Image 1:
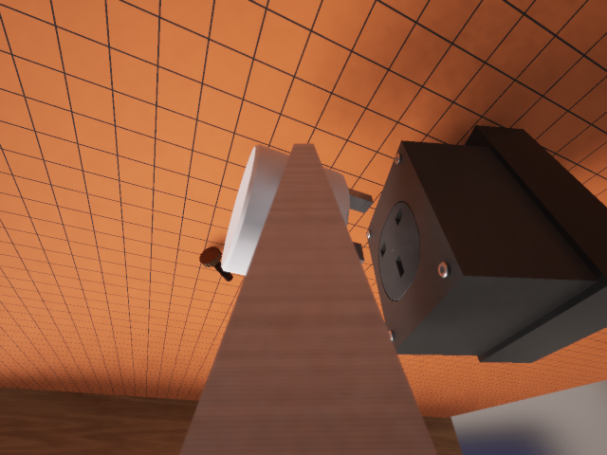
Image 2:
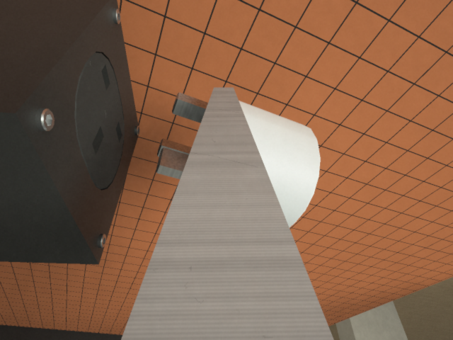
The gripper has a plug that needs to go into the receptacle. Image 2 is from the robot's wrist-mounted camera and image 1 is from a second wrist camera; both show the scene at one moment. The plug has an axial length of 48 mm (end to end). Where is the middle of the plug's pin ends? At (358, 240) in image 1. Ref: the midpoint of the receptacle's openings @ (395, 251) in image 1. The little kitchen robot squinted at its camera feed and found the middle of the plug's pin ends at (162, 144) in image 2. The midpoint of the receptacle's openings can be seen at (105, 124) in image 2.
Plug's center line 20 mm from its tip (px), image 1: (312, 227)
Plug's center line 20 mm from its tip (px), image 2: (216, 160)
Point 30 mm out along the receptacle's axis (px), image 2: (199, 130)
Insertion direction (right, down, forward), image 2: [-1.00, -0.06, -0.07]
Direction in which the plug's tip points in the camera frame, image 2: [-0.92, -0.27, -0.29]
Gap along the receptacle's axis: 17.6 mm
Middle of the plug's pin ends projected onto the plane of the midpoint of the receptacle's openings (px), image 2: (109, 140)
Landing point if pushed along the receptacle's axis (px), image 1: (401, 242)

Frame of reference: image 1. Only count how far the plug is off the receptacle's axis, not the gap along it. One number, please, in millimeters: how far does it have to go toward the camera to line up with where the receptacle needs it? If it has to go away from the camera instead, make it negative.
-5.3 mm

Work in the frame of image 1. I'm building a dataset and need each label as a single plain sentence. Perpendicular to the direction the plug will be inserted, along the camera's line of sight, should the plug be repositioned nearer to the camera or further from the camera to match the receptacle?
It should be repositioned further from the camera.

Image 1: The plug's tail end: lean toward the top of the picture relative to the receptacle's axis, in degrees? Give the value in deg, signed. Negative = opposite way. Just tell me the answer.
11

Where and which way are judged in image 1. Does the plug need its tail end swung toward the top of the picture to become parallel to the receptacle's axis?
No

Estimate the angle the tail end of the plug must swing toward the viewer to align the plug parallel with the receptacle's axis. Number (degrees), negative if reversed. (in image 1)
-14
